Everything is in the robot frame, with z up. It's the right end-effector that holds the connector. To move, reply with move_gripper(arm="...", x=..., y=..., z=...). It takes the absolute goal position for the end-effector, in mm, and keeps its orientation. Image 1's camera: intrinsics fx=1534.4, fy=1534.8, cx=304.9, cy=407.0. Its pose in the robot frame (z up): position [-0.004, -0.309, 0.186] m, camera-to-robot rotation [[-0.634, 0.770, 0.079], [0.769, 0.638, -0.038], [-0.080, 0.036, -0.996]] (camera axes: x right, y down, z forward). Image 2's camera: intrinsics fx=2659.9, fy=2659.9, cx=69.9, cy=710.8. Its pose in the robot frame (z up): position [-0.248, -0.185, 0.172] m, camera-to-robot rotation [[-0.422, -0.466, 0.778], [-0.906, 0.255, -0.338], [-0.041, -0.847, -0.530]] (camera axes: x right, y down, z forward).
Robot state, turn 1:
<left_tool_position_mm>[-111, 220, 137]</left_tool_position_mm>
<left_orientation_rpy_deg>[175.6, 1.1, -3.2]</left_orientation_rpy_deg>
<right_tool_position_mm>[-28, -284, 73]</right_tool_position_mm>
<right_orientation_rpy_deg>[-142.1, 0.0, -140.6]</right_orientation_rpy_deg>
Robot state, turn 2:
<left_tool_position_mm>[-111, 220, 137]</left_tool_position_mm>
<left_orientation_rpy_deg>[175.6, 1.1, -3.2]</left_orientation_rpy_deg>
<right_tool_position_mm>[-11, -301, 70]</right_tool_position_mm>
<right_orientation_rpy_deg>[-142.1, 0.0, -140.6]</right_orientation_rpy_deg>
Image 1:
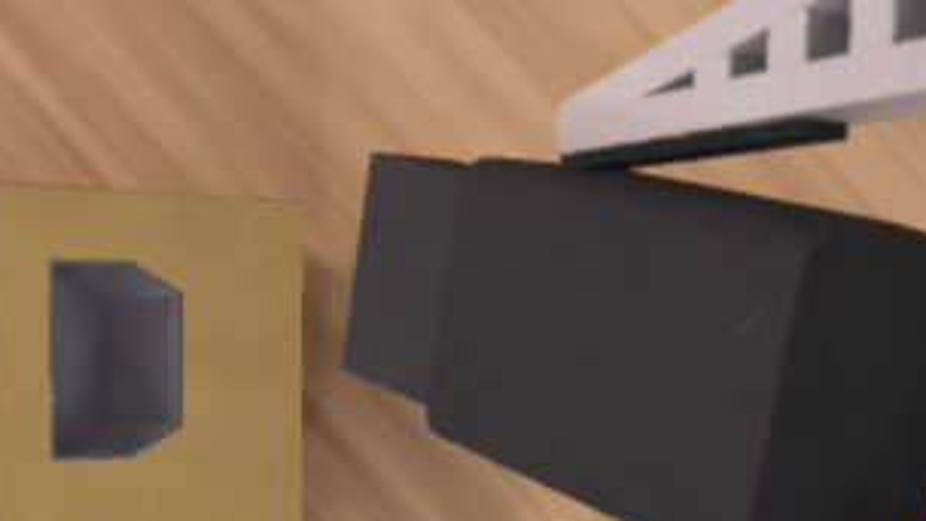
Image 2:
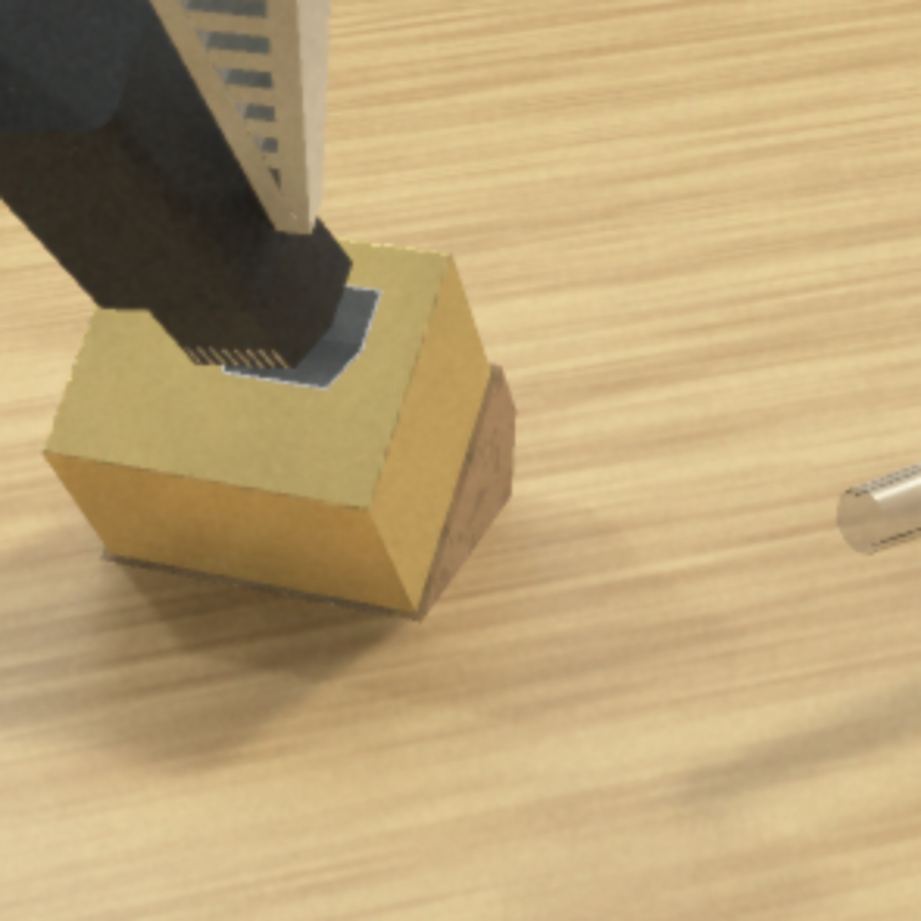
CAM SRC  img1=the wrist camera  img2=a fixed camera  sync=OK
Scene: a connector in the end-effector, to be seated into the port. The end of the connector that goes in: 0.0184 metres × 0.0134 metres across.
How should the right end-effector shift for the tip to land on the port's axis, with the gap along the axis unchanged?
move_gripper(arm="right", x=2, y=-304, z=78)

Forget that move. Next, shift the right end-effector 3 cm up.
move_gripper(arm="right", x=-11, y=-301, z=100)
